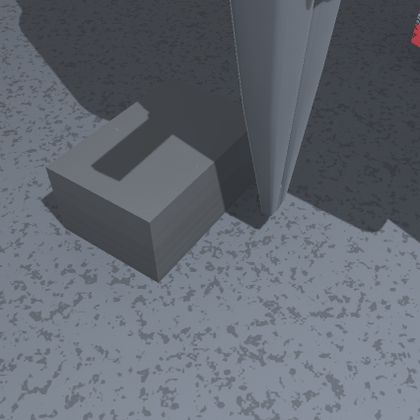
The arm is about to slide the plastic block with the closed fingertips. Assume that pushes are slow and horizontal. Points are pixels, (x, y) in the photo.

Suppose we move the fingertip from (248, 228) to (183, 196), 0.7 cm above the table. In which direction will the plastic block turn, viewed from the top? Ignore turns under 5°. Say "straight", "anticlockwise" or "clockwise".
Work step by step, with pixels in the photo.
In the photo, it goes mostly left.
The center of mass is at (165, 170). Projected to the push's height, it's at (167, 189).
The push's line passes through the center of mass.
Pushing left, through the center of mass, slides it with almost no turn.
Answer: straight
